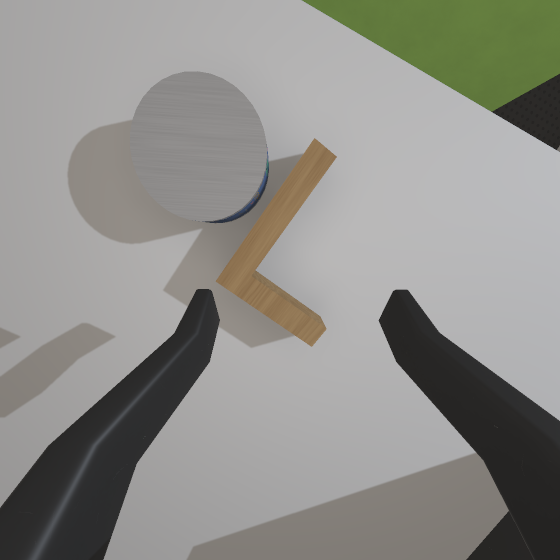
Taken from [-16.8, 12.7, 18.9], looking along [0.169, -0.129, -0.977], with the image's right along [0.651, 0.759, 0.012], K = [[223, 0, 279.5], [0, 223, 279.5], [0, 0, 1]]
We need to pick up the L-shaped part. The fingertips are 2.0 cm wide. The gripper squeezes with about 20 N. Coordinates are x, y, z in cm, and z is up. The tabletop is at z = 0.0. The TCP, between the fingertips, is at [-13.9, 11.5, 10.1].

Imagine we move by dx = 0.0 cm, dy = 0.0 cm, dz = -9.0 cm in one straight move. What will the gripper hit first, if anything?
The L-shaped part

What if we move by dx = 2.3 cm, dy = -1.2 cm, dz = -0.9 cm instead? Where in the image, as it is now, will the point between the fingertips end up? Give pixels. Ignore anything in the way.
[309, 350]

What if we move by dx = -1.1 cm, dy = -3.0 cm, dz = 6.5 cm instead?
[128, 538]
